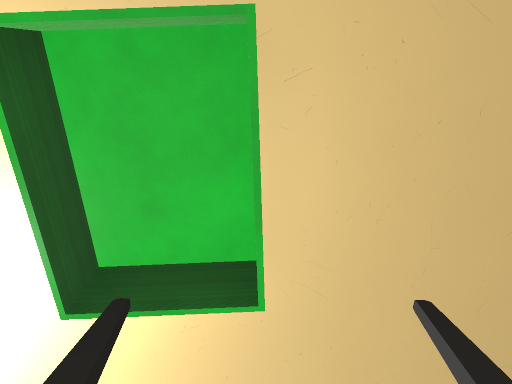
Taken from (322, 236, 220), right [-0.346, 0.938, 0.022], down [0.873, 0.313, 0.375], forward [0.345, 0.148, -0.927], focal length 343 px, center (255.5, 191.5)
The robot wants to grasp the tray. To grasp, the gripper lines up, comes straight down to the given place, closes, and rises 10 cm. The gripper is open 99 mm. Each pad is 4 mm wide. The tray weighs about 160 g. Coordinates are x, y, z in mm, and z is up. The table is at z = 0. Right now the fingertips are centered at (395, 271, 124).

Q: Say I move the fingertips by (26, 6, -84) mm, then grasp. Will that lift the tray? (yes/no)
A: yes

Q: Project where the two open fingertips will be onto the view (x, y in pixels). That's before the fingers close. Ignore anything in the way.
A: (175, 244) and (338, 246)

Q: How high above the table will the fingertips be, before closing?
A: 40 mm

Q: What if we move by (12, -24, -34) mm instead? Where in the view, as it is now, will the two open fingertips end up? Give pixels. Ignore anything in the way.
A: (94, 256) and (319, 258)

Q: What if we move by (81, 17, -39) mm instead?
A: (151, 376) and (333, 376)

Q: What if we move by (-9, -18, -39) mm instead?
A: (122, 214) and (348, 217)

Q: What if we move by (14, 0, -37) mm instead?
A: (148, 272) and (363, 273)
